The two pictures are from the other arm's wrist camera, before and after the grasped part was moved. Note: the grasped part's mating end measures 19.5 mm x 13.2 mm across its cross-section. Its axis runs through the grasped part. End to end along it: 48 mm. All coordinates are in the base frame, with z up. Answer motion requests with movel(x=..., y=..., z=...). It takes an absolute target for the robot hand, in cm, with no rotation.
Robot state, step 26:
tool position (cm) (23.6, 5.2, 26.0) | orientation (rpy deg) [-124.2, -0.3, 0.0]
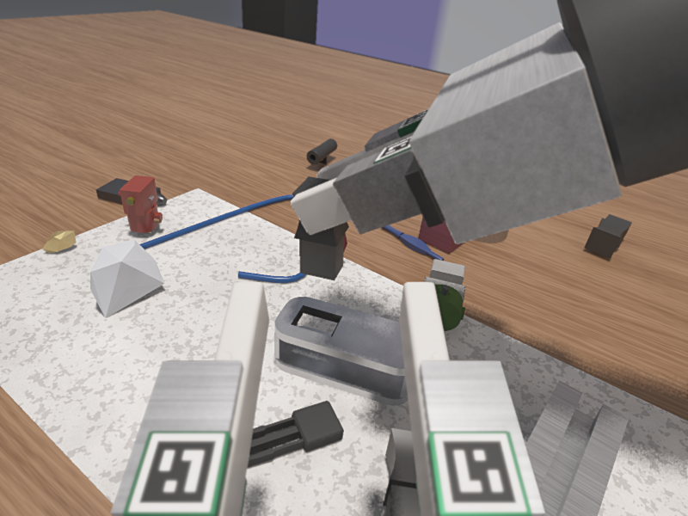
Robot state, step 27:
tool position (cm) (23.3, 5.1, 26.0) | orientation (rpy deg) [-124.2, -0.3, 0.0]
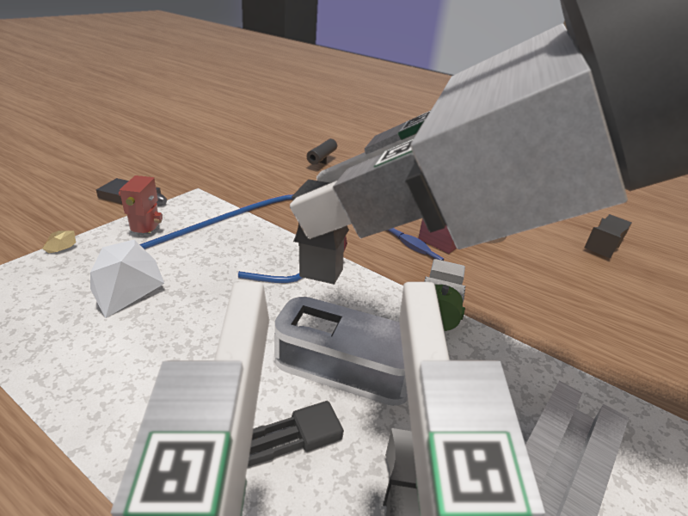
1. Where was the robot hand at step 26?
(23.6, 5.2, 26.0)
